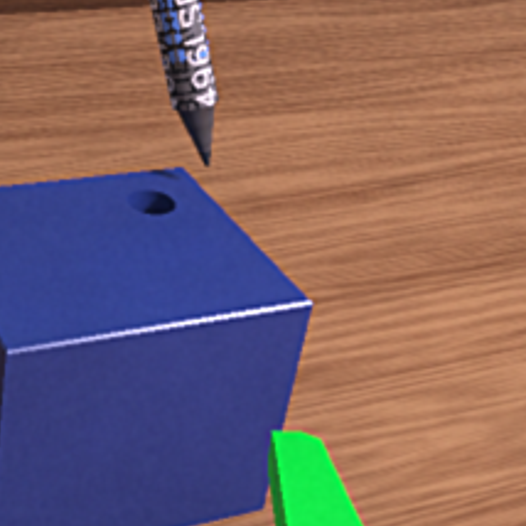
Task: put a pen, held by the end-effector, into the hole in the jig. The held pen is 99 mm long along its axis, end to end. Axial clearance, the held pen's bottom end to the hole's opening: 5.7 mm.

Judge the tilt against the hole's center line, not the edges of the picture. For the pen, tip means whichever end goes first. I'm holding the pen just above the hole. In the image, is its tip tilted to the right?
Yes

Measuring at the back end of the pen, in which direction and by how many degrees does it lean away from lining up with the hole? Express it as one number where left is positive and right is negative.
+20.3°

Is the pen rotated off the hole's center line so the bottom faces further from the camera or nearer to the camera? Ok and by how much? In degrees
Nearer, 10.3°

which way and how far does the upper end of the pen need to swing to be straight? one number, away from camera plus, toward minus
-10.3°

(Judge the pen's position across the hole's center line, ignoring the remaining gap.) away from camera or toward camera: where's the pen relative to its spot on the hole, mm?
away from camera, 11 mm

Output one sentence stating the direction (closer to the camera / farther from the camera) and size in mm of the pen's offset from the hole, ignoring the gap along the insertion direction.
The pen is 11 mm farther from the camera.
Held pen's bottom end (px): (207, 165)
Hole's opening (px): (151, 202)
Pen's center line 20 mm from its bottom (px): (190, 83)
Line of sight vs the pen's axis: 74.2°
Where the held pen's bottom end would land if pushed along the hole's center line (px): (203, 187)
